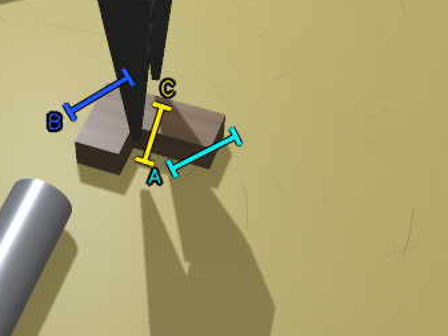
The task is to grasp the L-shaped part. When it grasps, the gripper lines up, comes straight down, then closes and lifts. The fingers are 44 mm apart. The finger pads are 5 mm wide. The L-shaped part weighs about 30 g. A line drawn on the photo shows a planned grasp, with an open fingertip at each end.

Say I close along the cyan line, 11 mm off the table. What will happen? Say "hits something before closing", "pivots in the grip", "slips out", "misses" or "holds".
slips out
